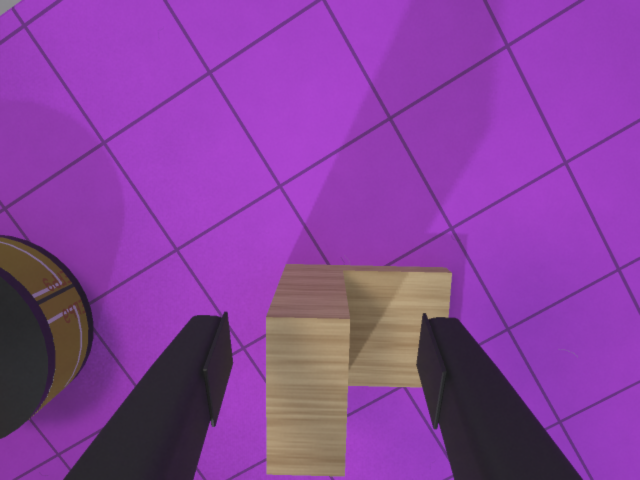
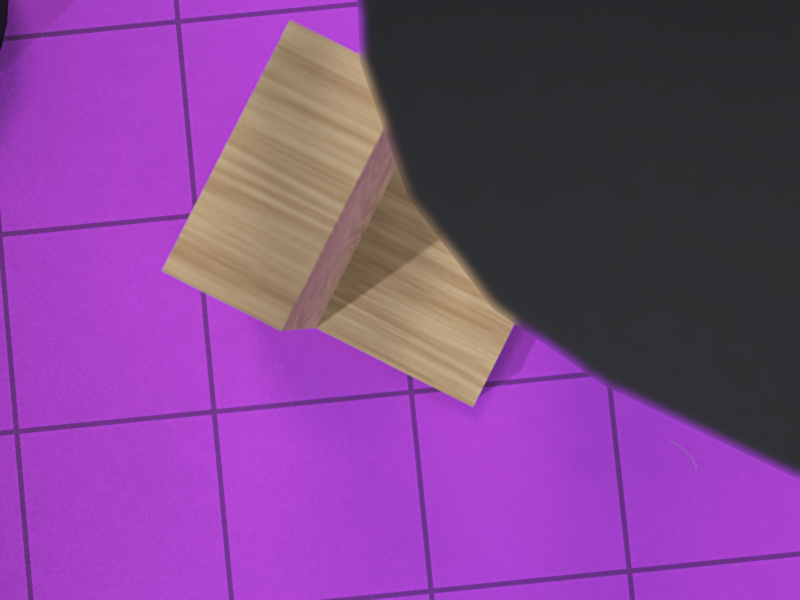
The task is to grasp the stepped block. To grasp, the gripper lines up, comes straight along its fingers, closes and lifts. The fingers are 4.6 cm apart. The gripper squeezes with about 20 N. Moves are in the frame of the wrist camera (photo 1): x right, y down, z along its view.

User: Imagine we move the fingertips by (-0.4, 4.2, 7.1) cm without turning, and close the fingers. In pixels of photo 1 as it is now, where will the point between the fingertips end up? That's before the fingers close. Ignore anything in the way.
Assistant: (313, 402)

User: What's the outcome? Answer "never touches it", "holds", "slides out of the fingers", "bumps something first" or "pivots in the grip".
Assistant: holds
